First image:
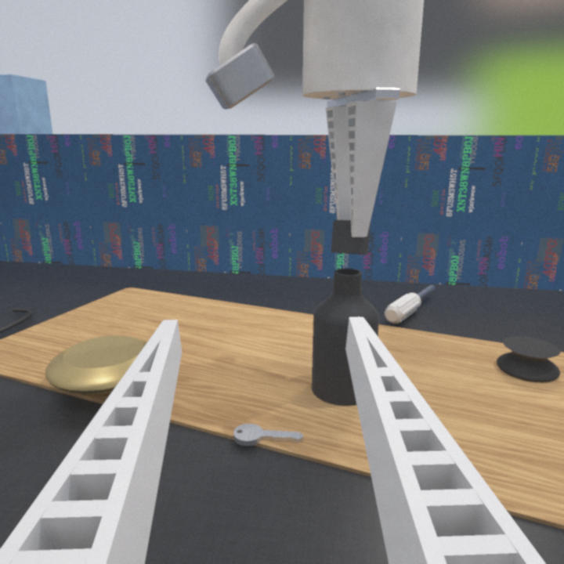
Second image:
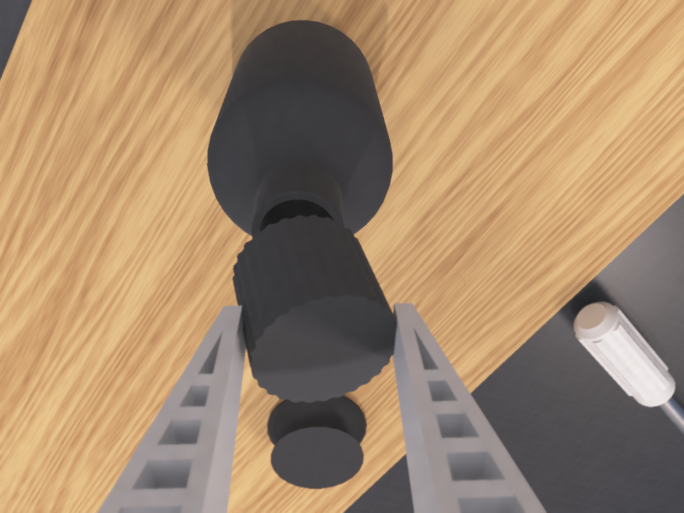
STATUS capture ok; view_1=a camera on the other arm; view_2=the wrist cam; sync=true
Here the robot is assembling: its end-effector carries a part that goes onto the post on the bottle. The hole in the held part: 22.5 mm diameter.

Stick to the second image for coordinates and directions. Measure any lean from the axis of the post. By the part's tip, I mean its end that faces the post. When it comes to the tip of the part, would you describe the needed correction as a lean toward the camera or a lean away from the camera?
Away
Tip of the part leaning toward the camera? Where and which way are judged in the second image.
Yes
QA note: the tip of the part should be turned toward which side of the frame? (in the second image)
Right
